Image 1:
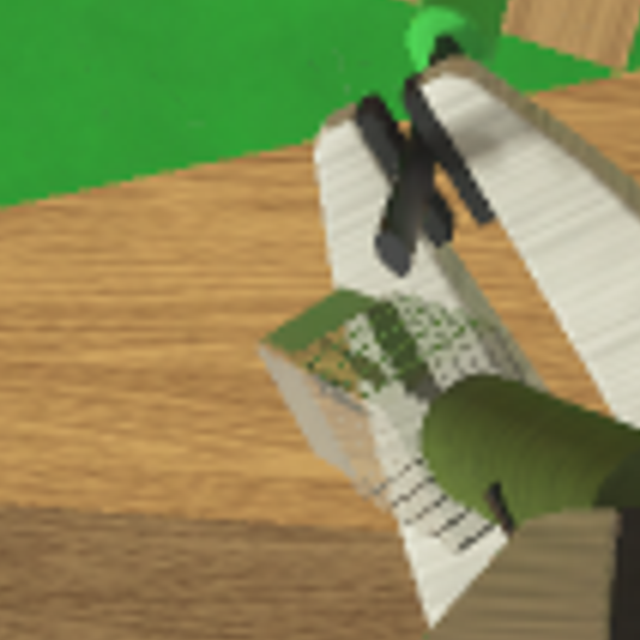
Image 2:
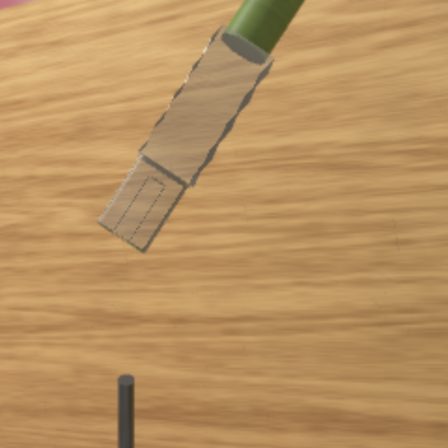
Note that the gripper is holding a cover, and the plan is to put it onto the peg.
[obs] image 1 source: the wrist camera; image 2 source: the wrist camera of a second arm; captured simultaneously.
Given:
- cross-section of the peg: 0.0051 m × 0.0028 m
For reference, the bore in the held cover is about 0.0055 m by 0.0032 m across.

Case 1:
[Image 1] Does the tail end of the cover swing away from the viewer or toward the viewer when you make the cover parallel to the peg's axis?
Away

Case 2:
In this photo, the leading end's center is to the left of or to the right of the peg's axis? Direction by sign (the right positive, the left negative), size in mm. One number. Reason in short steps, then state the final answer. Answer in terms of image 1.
Leading end at (331, 370), peg at (392, 254)
Gap along the axis ≈ 23.6 mm
Pushed straight on, it lands at (372, 237)
Its miss has a component of 24.8 px to the left
Scale that way ≈ 10.73 px/mm
Offset = 24.8 / 10.73 = 2.3 mm
Answer: -2.3

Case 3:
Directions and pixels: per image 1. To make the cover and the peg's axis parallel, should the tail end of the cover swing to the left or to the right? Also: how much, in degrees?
Left, 18°
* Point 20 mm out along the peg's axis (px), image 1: (361, 366)
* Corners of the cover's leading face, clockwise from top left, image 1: (252, 343), (344, 283), (407, 397), (317, 459)
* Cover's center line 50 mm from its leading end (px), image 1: (554, 473)
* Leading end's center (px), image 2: (120, 237)
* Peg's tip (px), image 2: (126, 379)
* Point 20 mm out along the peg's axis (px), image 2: (126, 261)
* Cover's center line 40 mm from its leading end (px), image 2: (255, 28)
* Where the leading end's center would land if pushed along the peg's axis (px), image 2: (120, 374)
